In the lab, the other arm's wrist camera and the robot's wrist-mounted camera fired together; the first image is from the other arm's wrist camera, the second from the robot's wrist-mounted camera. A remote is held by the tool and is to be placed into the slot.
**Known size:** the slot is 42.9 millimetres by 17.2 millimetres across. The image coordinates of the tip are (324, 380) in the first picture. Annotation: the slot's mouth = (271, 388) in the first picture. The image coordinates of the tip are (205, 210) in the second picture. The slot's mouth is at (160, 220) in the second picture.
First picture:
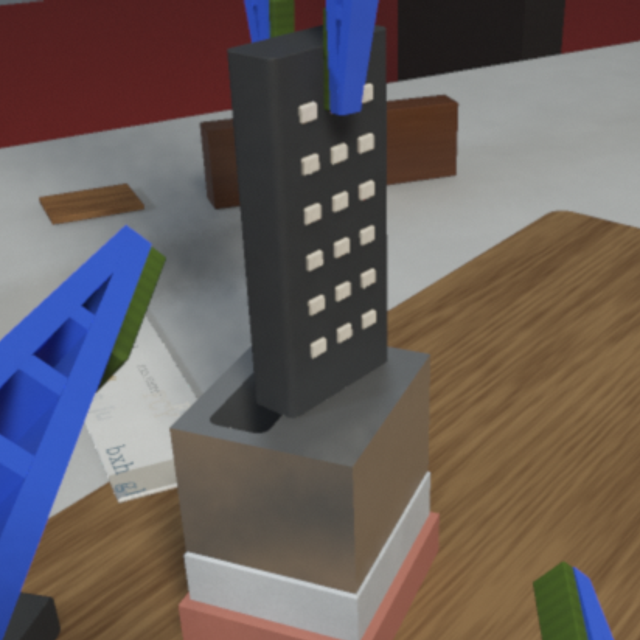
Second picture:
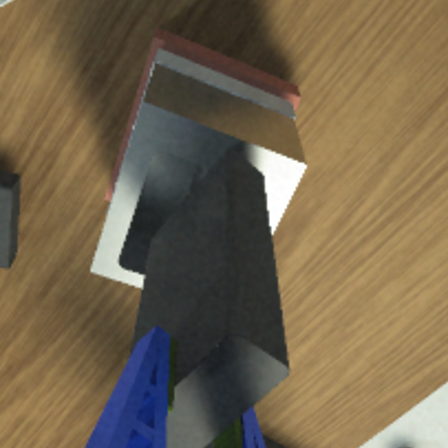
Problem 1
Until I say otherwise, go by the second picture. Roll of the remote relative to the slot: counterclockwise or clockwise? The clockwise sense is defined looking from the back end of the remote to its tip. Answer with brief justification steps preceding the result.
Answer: Across its tip, its midline runs from (186, 196) to (224, 224)
Matched to the slot, that would run from (183, 202) to (228, 218)
So it's rolled about 18° clockwise
Answer: clockwise
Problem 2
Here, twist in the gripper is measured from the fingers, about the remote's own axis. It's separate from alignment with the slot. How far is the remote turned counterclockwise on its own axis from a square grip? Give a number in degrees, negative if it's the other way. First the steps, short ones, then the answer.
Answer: Across its tip, its midline runs from (186, 196) to (224, 224)
Square in the fingers, that would run from (188, 195) to (222, 225)
So it's rolled about 5° counterclockwise
Answer: 5
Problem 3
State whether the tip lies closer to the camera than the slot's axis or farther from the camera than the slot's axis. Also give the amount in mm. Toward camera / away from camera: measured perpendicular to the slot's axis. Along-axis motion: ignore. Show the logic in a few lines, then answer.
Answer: The second picture: tip at (205, 210), slot at (160, 220)
The first picture: tip at (324, 380), slot at (271, 388)
Let g be the gap along the axis, d the offset away from the second picture's camera, and s the offset to the right in the second picture
s ≈ 13.6 mm
In the second picture it looks -5.4 mm out along the axis: 0.46 g + 0.89 d - 0.06 s = -5.4
In the first picture it looks 1.2 mm out along the axis: 0.86 g - 0.5 d - 0.13 s = 1.2
Solving: g = 0.4 mm, d = -5.3 mm
Answer: closer, 5.3 mm
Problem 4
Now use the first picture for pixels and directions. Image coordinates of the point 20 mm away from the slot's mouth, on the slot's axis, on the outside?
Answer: (266, 322)
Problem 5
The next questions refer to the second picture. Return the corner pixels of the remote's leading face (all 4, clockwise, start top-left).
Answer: (229, 145), (267, 176), (185, 267), (148, 242)
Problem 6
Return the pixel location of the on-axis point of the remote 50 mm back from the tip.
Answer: (201, 299)
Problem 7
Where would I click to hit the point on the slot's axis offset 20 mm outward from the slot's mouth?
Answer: (155, 252)
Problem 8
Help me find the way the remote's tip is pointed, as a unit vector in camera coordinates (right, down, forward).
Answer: [0.01, -0.61, 0.79]
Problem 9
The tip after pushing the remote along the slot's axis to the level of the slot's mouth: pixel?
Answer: (205, 210)
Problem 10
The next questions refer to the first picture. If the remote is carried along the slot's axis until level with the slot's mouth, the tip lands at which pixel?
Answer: (324, 381)
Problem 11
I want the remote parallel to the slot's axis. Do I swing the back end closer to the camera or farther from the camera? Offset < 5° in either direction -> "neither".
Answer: neither
